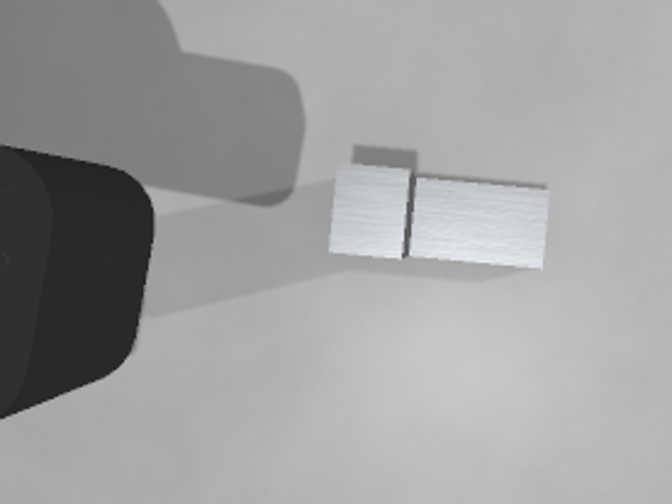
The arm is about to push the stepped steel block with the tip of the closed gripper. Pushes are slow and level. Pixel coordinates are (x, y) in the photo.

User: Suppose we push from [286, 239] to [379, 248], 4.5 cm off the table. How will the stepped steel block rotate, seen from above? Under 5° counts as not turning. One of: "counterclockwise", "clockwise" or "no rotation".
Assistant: counterclockwise
